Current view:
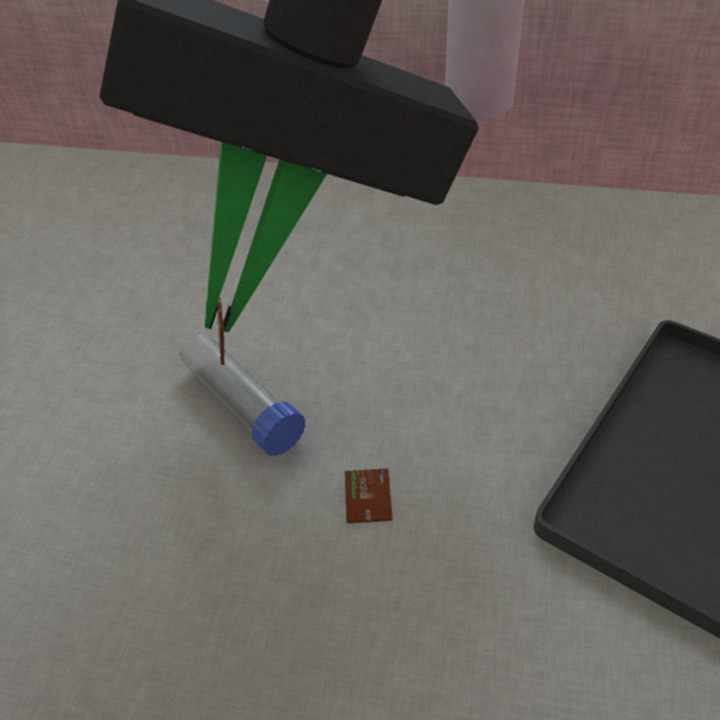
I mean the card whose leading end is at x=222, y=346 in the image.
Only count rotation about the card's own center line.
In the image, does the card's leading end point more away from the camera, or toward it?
Toward
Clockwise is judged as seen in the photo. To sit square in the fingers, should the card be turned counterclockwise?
No
